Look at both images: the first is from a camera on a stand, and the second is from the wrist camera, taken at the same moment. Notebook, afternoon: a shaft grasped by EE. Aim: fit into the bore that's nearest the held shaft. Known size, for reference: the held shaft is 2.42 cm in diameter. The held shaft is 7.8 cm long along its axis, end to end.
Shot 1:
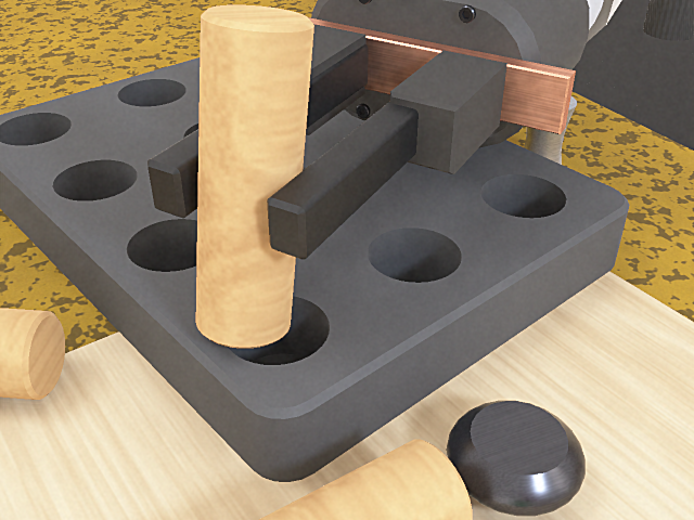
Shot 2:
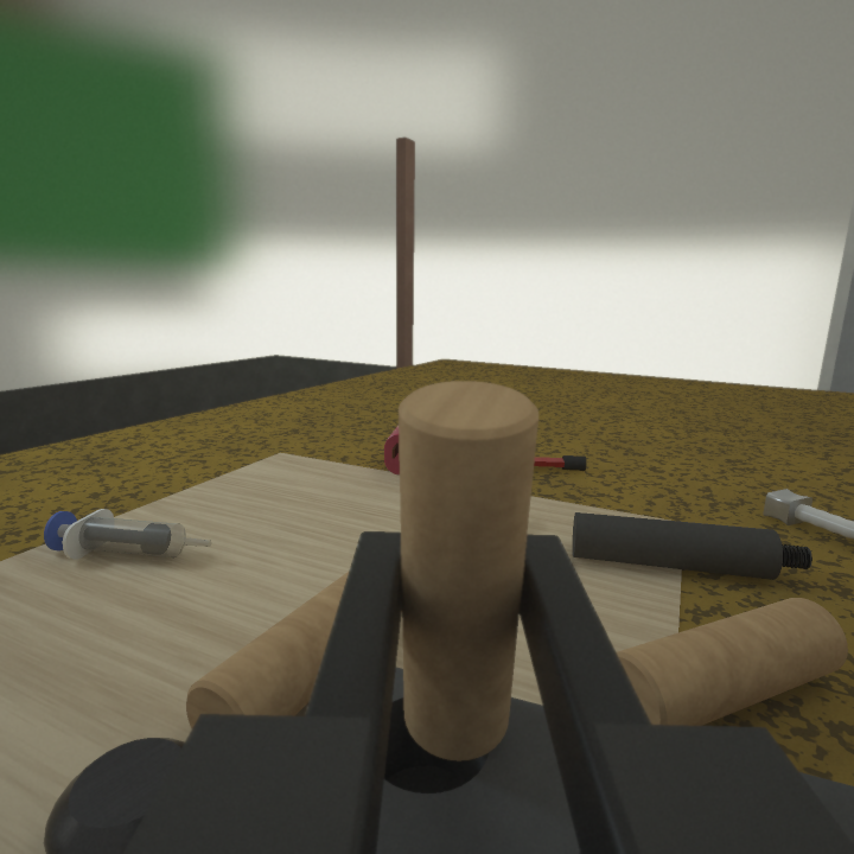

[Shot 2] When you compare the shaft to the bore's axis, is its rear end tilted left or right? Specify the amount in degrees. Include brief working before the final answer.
Bottom at (456, 713)
50 mm back along its center line: (463, 536)
If it were straight, that would be at (462, 513)
The difference has a component of 0.3 px left
At about 4.96 px/mm, that's 0.3 / 4.96 = 0.1 mm
Its rear end leans asin(0.1 / 50) = 0° that way
So: 0°
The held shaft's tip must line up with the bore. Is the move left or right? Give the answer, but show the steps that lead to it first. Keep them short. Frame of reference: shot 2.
Bottom at (456, 713), bore at (427, 738)
Gap along the axis ≈ 2.2 mm
Pushed straight in, it lands at (455, 721)
Its miss has a component of 28.3 px right
Scale that way ≈ 4.37 px/mm
Offset = 28.3 / 4.37 = 6.5 mm
So: Left
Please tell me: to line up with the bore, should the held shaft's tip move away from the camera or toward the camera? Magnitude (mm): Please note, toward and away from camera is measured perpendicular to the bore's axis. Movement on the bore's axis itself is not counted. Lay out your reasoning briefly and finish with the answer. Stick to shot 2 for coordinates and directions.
Shot 2: bottom at (456, 713), bore at (427, 738)
Shot 1: bottom at (243, 324), bore at (276, 328)
Let g be the gap along the axis, d the offset away from shot 2's camera, and s the offset to the right in shot 2
s ≈ 6.5 mm
In shot 2 it looks 5.2 mm out along the axis: 0.72 g + 0.69 d - 0.02 s = 5.2
In shot 1 it looks 1.5 mm out along the axis: 0.76 g - 0.51 d + 0.4 s = 1.5
Solving: g = 2.2 mm, d = 5.4 mm
So: Toward, 5.4 mm
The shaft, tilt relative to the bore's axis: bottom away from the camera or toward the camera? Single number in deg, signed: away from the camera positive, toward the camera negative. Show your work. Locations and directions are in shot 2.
Bottom at (456, 713)
50 mm back along its center line: (463, 536)
If it were straight, that would be at (462, 513)
The difference has a component of 19.1 px toward the camera
At about 2.06 px/mm, that's 19.1 / 2.06 = 9.3 mm
Its rear end leans asin(9.3 / 50) = 11° that way, so its bottom points away from the camera
So: +11
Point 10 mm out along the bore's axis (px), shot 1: (274, 298)
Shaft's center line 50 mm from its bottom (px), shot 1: (252, 140)
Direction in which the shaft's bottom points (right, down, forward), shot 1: [-0.10, 0.89, 0.45]
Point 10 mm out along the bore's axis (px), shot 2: (427, 700)
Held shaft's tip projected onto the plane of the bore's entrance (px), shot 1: (244, 331)
